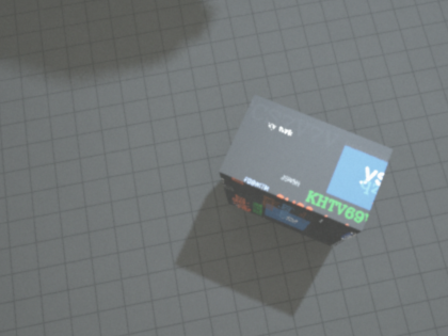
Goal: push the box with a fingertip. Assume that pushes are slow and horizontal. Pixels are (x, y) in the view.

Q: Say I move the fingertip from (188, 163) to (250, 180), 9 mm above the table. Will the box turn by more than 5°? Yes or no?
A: No
